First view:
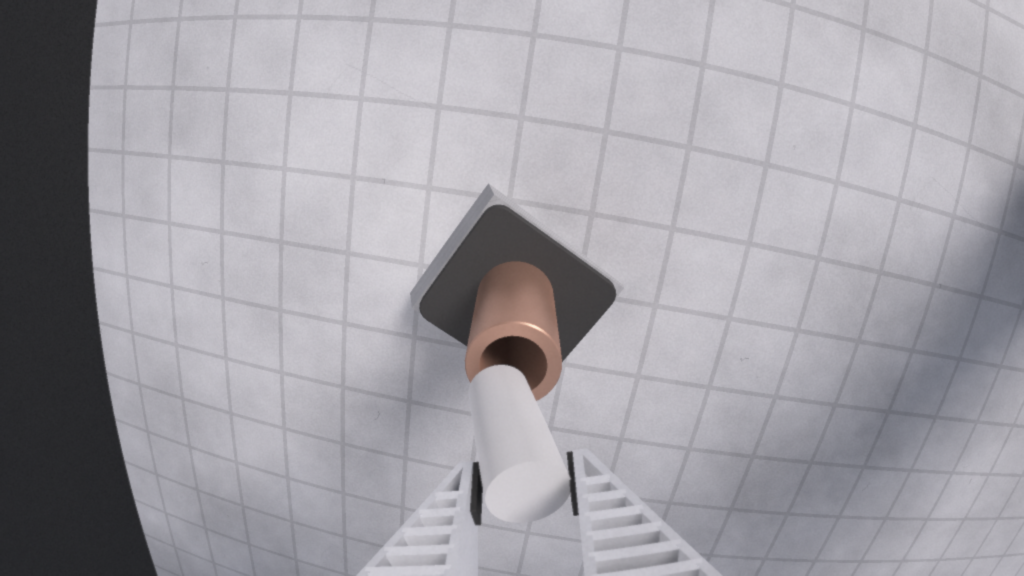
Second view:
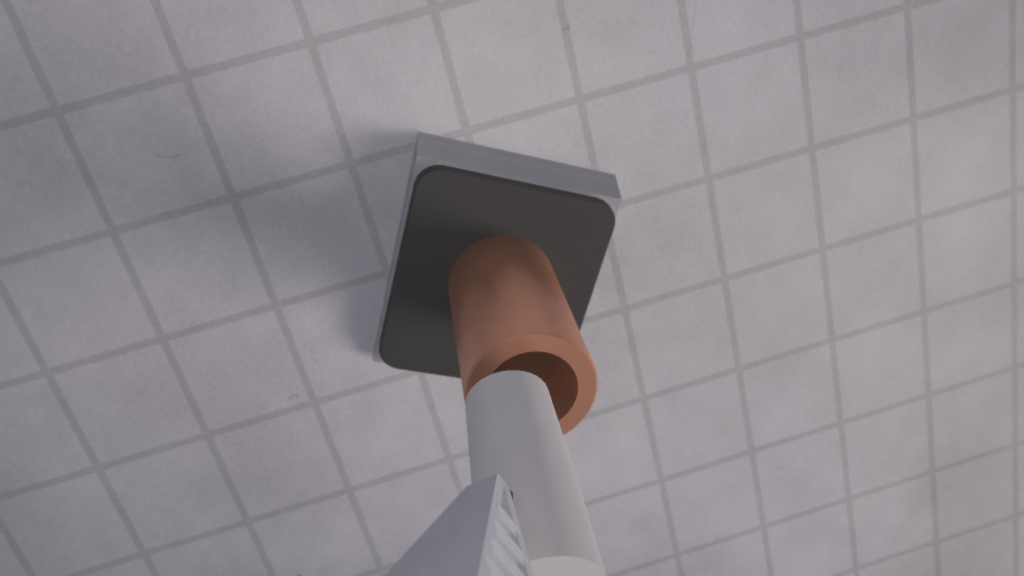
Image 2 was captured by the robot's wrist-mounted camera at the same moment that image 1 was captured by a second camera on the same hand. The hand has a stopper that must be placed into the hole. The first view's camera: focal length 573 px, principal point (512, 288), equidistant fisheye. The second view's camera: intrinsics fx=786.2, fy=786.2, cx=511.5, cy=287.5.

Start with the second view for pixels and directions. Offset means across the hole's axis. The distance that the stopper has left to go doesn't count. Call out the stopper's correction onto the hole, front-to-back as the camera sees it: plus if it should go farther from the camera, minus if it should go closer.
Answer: +3.2 mm
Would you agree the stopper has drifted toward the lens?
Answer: Yes
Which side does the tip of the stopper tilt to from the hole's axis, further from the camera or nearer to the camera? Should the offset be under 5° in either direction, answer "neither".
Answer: nearer
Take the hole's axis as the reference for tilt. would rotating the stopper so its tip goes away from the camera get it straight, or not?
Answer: yes
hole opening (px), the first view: (513, 366)
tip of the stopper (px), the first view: (498, 390)
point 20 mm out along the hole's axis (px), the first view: (512, 407)
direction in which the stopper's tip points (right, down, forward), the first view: [-0.19, -0.42, 0.89]
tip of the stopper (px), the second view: (507, 400)
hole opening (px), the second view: (531, 392)
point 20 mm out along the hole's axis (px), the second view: (550, 457)
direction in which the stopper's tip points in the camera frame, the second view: [-0.15, -0.62, 0.77]
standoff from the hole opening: 5.3 mm
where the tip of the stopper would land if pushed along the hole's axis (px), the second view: (503, 385)
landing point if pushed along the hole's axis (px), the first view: (498, 379)
